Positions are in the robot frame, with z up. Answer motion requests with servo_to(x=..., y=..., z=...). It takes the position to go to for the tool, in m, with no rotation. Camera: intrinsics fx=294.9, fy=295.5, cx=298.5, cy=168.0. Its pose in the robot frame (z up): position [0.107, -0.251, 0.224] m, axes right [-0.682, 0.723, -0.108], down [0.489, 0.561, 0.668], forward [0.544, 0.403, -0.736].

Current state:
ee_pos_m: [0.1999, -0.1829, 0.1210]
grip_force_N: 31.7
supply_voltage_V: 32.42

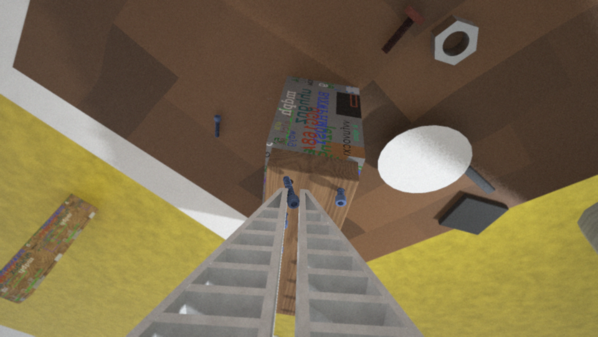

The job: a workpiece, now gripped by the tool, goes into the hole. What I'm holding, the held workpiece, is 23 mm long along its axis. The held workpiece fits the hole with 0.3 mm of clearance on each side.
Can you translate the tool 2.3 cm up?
servo_to(x=0.1999, y=-0.1829, z=0.1440)
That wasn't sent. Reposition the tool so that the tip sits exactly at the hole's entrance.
servo_to(x=0.2024, y=-0.1786, z=0.1185)
